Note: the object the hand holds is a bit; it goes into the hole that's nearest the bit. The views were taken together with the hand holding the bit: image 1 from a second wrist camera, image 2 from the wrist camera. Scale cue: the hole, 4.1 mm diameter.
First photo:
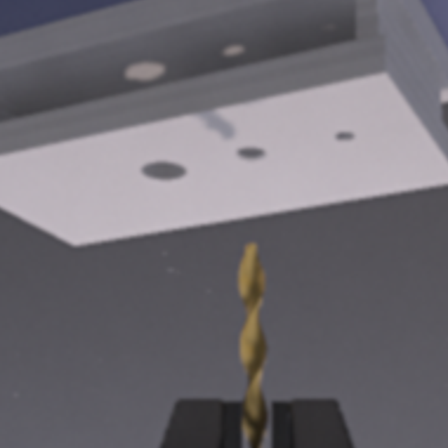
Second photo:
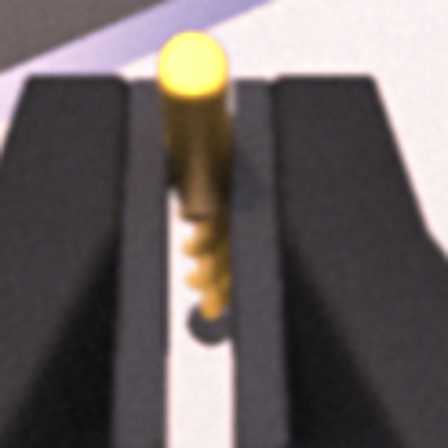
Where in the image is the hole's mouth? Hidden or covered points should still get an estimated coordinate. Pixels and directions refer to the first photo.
(250, 154)

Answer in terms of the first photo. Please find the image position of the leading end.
(251, 247)

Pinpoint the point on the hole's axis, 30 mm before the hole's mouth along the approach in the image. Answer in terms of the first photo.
(250, 354)

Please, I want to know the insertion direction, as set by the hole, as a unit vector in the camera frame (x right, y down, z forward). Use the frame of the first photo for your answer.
[0.00, -0.99, 0.17]

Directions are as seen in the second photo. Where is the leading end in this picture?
(210, 294)

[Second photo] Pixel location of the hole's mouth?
(211, 322)

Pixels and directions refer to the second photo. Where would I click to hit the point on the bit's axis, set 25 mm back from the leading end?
(204, 208)

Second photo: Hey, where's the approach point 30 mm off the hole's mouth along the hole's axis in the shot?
(213, 242)

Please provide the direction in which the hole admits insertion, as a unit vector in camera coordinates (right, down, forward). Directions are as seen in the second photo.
[0.00, 0.27, 0.96]

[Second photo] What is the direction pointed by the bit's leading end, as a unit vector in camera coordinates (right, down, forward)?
[0.02, 0.30, 0.95]

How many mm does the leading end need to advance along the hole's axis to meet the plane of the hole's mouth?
14.3 mm

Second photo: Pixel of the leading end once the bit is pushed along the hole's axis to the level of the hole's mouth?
(209, 328)

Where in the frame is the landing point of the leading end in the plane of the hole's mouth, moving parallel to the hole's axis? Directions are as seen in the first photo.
(251, 152)

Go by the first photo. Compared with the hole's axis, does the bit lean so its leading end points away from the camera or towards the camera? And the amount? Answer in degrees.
1.6° towards

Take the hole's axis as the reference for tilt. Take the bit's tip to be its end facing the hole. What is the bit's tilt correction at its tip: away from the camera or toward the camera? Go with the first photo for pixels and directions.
The tip needs 1.6° away from the camera.

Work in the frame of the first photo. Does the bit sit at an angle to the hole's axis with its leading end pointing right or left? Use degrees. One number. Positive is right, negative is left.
-1.3

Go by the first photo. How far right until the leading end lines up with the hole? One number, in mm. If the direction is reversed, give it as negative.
-0.1
